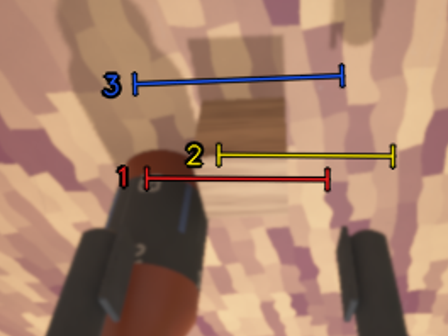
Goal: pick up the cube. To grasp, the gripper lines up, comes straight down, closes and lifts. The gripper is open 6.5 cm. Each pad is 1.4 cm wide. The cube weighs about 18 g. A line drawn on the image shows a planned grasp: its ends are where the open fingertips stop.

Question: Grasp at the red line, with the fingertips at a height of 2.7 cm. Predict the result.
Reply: It's held firmly, and lifts cleanly.
